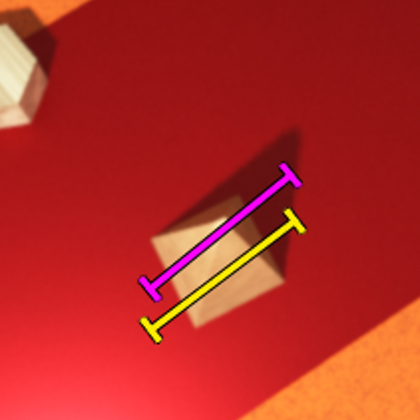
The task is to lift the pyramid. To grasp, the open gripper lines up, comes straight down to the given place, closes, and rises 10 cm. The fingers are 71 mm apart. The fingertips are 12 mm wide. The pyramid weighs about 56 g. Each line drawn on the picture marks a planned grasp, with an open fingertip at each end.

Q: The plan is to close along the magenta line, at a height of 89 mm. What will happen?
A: It's held firmly, and lifts cleanly.
